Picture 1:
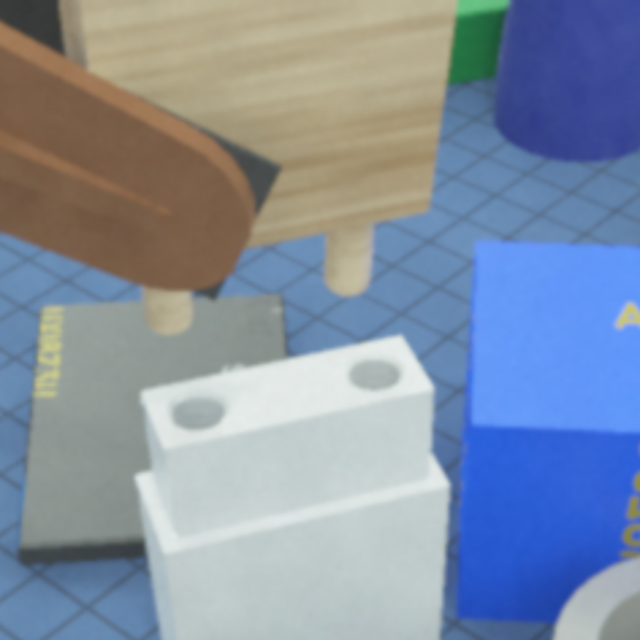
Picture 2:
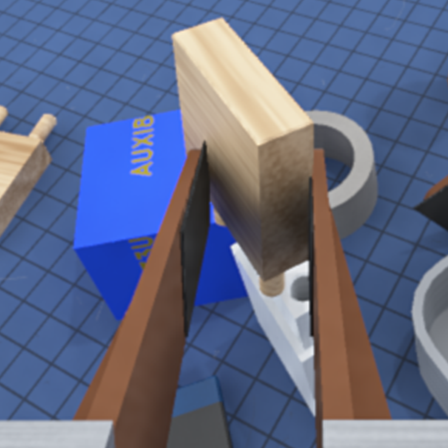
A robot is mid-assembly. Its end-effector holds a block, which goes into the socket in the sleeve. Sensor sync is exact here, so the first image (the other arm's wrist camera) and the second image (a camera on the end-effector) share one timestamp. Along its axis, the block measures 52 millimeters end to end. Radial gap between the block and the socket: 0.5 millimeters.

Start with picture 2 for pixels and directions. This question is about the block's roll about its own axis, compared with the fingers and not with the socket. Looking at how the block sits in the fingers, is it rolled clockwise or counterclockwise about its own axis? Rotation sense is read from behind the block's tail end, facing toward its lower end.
counterclockwise
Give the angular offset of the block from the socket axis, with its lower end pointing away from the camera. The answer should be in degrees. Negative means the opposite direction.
-2.5
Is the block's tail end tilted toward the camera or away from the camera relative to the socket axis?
away
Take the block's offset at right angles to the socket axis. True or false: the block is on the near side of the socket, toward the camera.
True
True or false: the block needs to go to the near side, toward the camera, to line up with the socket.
False
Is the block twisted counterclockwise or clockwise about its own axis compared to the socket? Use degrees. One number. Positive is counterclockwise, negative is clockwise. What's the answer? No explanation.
+1.2
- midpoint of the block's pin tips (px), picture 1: (259, 301)
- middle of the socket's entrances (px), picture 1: (287, 390)
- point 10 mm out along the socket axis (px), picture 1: (284, 321)
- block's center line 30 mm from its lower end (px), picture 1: (259, 84)
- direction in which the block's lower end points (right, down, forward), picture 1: [-0.07, 0.52, 0.85]
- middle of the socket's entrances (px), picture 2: (280, 252)
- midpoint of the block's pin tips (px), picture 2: (248, 251)
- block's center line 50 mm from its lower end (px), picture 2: (238, 82)
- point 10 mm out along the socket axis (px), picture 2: (273, 227)
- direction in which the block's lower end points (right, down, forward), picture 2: [0.00, 0.80, 0.60]
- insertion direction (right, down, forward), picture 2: [0.15, 0.73, 0.67]
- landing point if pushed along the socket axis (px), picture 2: (254, 270)
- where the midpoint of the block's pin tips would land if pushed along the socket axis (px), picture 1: (262, 356)
